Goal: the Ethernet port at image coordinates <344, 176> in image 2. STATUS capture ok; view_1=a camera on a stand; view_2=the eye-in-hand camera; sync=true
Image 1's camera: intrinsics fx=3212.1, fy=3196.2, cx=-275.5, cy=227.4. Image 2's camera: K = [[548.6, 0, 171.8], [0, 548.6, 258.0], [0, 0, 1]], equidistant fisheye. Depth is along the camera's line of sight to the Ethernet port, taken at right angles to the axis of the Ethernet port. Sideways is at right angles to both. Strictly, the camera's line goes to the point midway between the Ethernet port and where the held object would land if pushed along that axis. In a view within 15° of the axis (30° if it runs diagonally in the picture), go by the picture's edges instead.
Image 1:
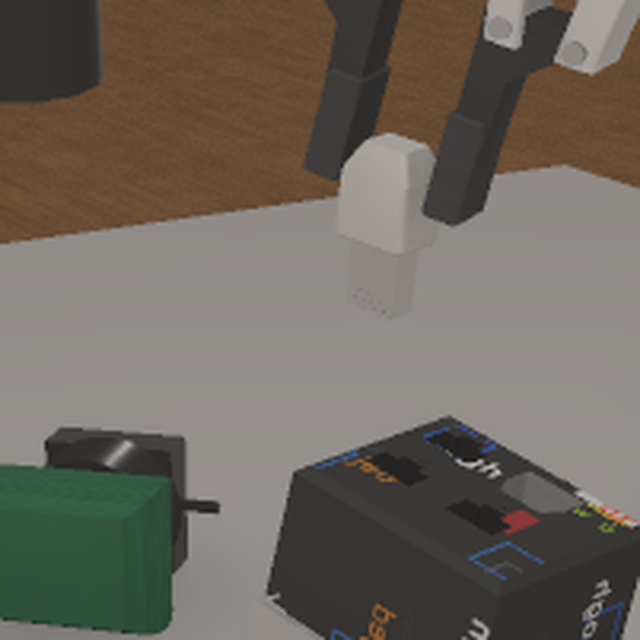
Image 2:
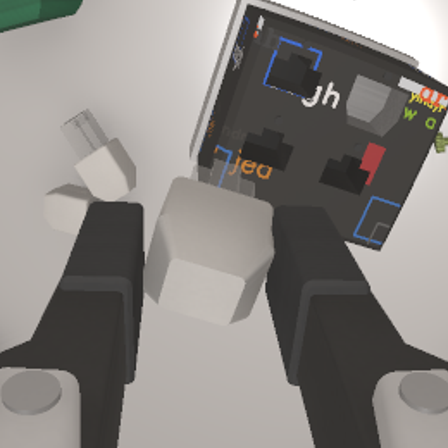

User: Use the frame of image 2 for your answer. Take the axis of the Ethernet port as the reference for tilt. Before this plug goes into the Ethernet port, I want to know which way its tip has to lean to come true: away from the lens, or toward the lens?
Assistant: Toward the lens
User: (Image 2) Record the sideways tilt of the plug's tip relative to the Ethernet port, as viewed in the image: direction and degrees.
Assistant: Right, 6°
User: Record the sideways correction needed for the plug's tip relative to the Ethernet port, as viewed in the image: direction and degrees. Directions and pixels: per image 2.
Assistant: Left, 6°
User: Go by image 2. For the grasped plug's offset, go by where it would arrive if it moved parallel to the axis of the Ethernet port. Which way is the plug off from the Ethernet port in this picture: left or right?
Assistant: left
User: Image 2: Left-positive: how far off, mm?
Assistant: 25.8 mm
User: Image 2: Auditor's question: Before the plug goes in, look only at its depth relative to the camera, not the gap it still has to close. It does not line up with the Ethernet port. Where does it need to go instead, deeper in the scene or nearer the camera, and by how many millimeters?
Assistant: Deeper in the scene, 23.2 mm
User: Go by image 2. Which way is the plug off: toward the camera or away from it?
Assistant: Toward the camera, 23.2 mm.
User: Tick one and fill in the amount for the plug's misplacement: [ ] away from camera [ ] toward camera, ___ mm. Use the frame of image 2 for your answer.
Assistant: Toward camera, 23.2 mm
